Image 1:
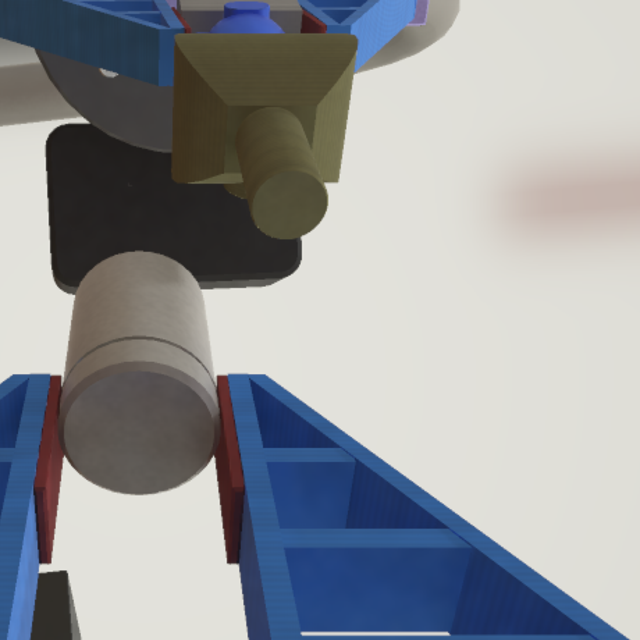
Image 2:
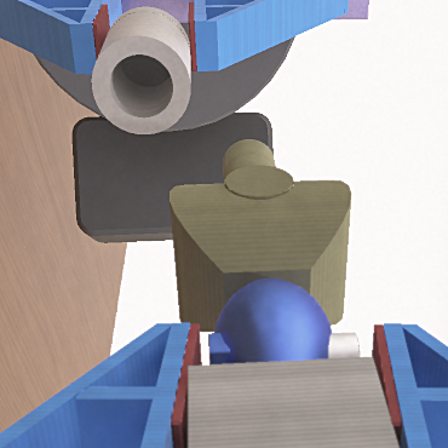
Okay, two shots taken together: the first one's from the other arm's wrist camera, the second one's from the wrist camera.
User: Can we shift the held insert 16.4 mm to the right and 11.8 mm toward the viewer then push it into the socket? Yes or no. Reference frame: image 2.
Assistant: No. That move goes the wrong way. Swing the held insert's tail end 5° toward the viewer, pivoting on its tip. Shift the held insert 16.4 mm to the left and 11.8 mm toward the viewer. Then push it straight in.
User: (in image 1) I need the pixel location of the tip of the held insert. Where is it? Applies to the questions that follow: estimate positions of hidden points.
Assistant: [289, 206]
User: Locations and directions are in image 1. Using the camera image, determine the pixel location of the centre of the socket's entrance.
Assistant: [139, 312]
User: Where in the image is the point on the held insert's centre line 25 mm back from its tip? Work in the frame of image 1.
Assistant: [262, 118]
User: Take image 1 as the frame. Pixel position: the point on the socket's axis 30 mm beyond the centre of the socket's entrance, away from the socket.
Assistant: [139, 213]
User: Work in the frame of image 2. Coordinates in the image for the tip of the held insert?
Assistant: [248, 162]
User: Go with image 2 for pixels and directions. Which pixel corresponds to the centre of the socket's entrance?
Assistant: [141, 86]
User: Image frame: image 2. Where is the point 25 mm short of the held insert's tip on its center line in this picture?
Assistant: [259, 242]
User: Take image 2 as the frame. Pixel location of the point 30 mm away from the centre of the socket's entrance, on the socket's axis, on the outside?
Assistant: [128, 154]
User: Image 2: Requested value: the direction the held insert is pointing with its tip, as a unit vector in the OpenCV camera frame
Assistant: [-0.09, -0.60, 0.80]
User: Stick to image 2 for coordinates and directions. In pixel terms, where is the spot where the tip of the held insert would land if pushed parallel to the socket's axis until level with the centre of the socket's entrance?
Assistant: [248, 161]
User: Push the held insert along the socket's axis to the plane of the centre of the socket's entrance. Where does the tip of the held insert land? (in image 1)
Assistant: [290, 207]
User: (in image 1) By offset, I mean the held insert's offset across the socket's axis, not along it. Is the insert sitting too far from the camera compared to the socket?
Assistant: No
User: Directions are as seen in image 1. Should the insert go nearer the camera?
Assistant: No
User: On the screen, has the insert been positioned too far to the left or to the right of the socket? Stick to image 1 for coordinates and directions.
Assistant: It has been positioned too far to the right.
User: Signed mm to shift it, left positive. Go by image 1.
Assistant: 18.0 mm
